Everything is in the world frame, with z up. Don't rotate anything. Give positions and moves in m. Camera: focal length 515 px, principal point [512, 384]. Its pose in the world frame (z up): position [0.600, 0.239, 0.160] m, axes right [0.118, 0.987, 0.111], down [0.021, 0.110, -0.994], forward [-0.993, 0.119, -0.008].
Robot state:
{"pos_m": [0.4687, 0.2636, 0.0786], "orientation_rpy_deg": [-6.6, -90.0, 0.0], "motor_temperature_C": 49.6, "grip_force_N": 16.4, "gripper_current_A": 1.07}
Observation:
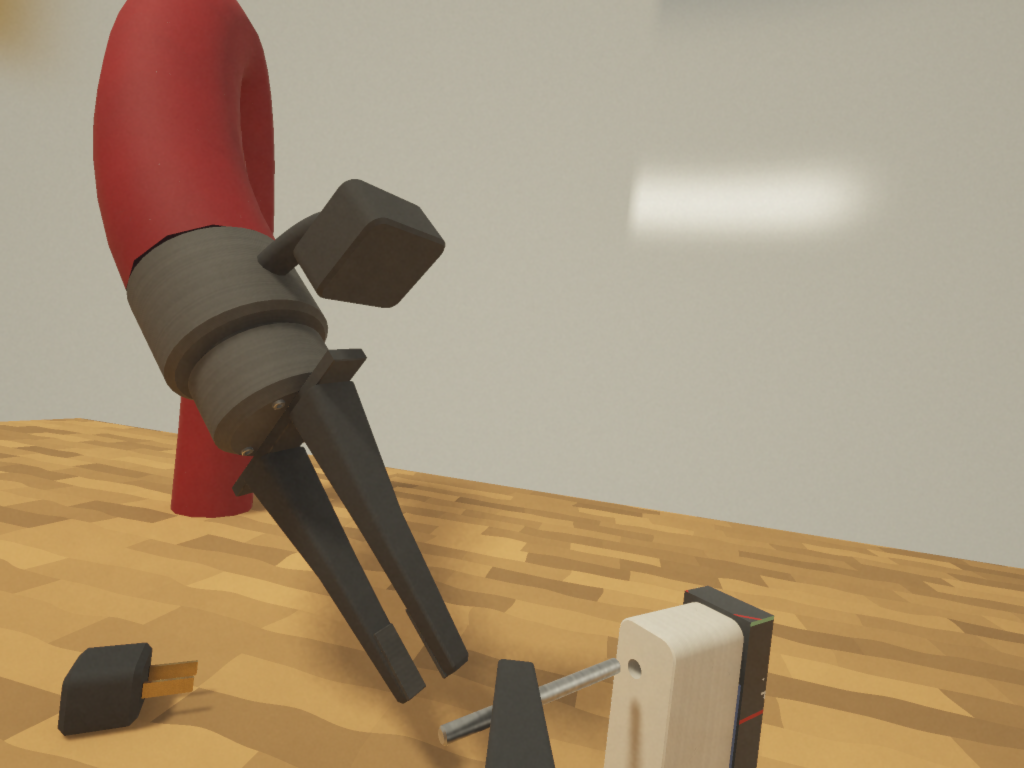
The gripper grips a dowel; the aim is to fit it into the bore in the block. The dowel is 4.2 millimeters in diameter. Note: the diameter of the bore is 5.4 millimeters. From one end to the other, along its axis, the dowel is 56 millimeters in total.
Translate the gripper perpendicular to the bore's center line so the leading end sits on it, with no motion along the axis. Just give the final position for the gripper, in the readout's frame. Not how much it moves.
[0.4685, 0.2635, 0.0755]
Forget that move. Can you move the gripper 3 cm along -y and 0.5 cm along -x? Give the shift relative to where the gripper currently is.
[-0.0050, -0.0300, 0.0000]
